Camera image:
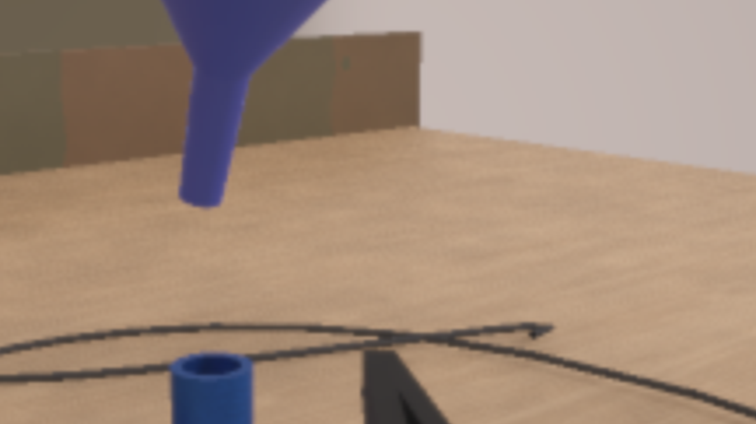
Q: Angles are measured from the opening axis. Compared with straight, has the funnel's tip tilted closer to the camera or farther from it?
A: Farther from the camera.
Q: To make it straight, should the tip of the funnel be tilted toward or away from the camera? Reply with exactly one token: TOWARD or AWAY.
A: TOWARD
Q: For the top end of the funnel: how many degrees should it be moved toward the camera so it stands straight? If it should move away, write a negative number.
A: -15°
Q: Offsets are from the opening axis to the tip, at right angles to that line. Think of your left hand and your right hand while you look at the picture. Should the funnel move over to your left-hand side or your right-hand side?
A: It should move over to the right-hand side.
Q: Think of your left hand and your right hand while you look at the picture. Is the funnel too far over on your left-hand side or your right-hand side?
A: It's too far over on the left-hand side.
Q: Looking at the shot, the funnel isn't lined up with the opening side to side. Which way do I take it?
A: Right
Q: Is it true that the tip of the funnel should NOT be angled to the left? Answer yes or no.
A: yes
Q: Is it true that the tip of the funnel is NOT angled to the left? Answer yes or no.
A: no
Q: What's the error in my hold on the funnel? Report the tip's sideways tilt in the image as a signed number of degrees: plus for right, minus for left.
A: -10°
